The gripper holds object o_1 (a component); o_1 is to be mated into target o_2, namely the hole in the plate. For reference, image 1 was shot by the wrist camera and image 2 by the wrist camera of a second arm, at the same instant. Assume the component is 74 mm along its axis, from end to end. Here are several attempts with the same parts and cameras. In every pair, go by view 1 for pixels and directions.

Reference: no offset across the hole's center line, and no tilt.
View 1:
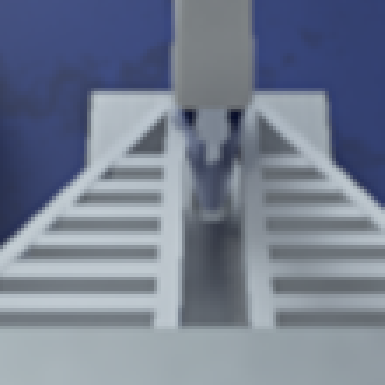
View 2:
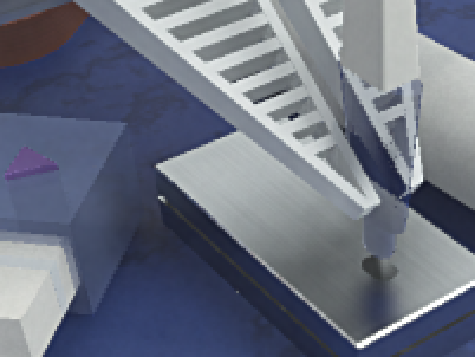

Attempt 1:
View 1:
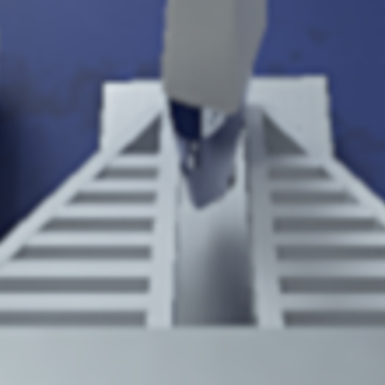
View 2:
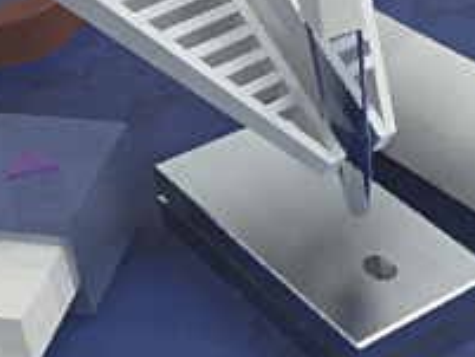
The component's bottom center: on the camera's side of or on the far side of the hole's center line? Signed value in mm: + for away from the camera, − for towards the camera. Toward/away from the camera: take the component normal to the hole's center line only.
-6
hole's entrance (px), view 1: (217, 169)
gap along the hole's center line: 10 mm

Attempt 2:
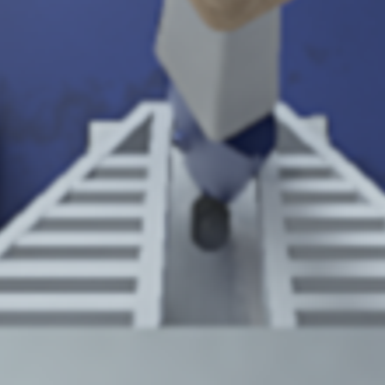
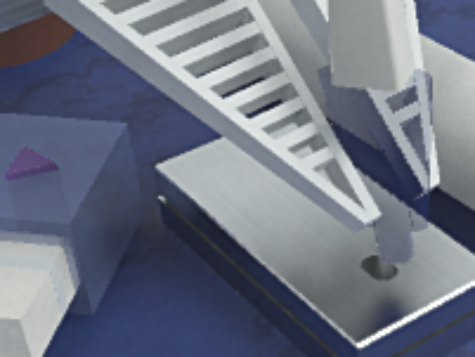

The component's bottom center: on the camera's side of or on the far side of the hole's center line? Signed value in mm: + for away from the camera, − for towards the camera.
5
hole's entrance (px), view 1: (210, 221)
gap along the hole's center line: 6 mm

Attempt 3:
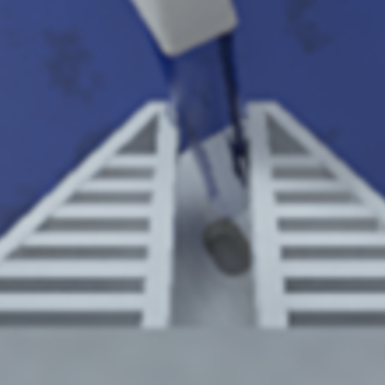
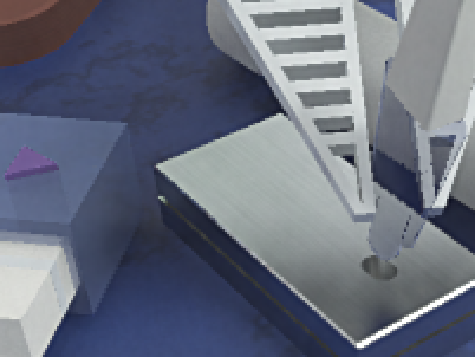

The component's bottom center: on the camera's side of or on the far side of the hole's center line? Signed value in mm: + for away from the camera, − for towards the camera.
4

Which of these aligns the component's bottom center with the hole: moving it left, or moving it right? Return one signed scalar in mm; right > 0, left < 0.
0
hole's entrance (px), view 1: (228, 247)
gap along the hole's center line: 8 mm

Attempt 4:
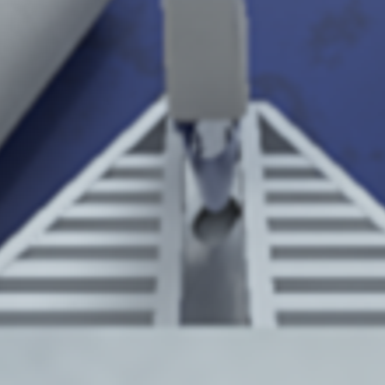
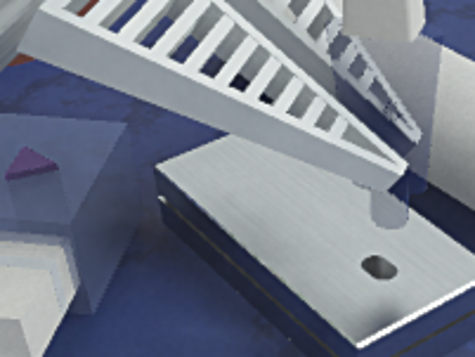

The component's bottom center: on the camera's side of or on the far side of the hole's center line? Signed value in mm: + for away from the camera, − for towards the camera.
2

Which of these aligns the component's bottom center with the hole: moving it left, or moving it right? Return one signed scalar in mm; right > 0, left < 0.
0
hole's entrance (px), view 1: (216, 218)
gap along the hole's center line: 11 mm

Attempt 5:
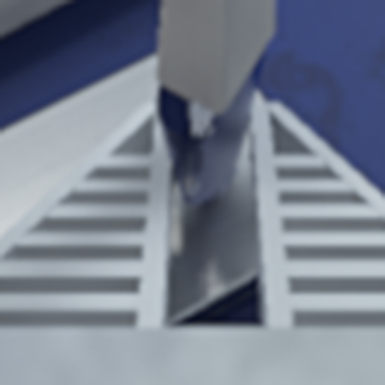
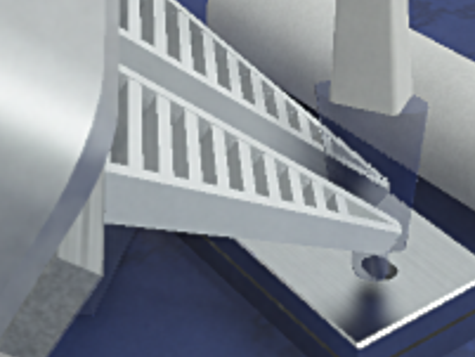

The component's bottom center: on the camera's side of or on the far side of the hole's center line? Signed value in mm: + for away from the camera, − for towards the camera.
-2

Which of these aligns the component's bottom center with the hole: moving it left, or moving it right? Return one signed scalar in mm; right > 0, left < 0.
-4
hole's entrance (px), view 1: (184, 169)
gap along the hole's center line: 2 mm
